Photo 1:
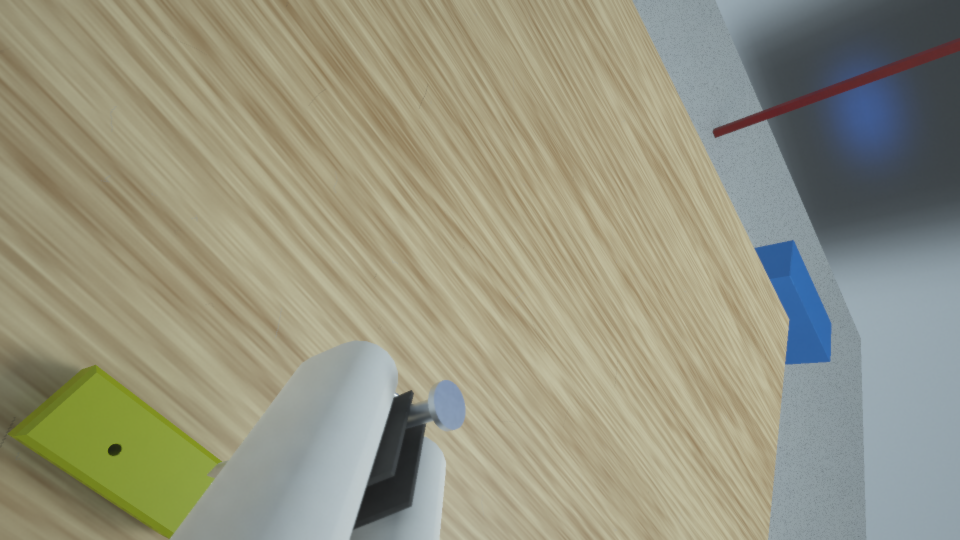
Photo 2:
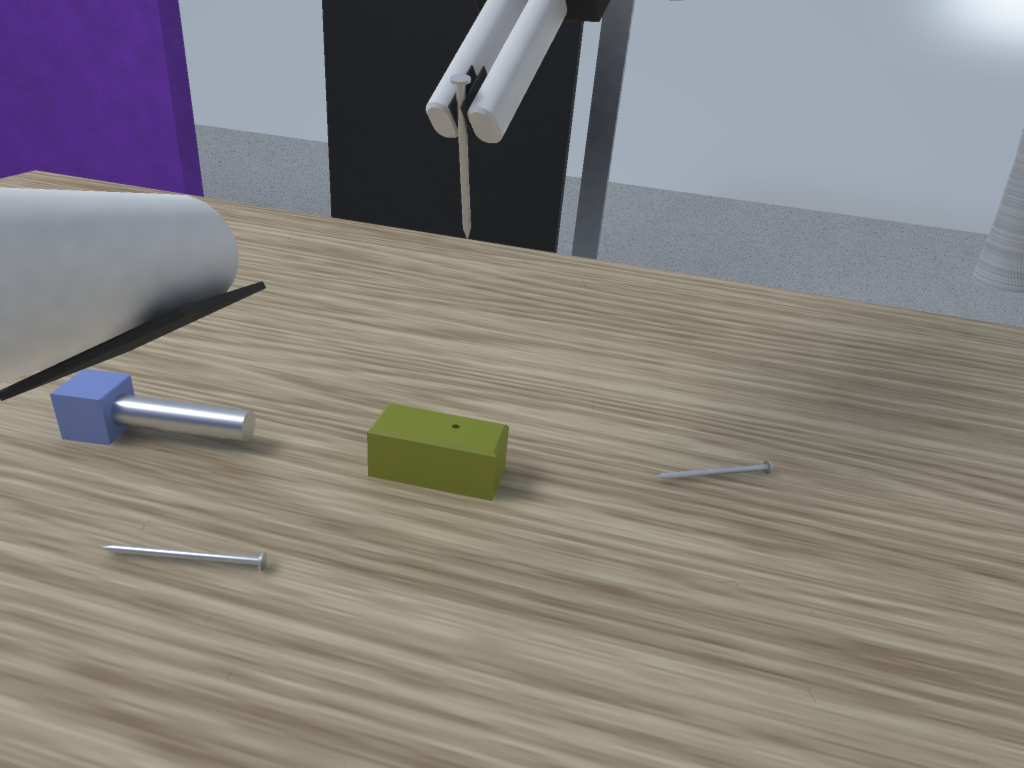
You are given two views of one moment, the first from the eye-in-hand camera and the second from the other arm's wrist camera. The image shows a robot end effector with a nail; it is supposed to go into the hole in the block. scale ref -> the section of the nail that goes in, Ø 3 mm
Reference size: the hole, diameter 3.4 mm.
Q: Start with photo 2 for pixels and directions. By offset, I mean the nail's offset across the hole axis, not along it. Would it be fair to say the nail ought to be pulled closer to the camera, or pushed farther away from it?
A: pulled
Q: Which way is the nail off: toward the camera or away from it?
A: Away from the camera, 1.1 mm.
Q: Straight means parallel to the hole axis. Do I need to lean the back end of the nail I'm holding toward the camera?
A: No.
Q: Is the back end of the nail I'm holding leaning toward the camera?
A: Yes.
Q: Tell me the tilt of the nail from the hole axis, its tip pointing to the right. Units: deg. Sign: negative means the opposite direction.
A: 5
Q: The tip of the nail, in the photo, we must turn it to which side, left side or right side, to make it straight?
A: left
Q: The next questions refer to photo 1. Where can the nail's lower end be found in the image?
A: [208, 474]
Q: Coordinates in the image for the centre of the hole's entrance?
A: [114, 449]
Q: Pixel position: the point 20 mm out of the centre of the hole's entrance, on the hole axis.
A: [131, 453]
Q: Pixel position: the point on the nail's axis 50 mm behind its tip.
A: [403, 418]
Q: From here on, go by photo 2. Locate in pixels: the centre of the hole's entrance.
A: [456, 426]
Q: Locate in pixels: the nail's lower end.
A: [467, 238]
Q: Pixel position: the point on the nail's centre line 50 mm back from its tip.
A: [461, 105]
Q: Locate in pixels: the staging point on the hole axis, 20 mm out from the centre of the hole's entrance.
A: [458, 385]
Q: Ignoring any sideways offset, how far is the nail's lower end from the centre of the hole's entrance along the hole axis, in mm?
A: 82.9 mm
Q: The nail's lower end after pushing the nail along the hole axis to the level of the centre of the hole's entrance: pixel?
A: [457, 425]
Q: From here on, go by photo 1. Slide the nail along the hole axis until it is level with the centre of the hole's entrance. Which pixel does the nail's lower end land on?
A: [110, 452]
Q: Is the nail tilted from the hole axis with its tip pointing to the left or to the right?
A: left
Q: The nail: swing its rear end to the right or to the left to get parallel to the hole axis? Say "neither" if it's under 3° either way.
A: left
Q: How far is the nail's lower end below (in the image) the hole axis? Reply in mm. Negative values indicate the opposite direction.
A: 0.8
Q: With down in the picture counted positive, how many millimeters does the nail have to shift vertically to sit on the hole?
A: -0.8 mm
